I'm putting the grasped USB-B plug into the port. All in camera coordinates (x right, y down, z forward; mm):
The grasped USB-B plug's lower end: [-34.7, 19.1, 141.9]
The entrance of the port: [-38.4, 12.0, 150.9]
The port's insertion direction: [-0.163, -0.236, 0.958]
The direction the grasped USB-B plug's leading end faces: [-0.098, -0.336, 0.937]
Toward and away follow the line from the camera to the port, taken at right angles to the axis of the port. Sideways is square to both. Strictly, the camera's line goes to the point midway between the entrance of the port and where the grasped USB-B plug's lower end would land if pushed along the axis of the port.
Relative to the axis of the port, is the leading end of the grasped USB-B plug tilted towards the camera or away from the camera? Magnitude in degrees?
towards, 6.6°
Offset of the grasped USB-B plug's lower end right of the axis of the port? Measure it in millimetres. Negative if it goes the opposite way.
3.1
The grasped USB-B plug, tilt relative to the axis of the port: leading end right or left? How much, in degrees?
right, 2.0°
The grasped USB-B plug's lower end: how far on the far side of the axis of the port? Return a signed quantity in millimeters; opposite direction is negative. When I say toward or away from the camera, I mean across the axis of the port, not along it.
4.0
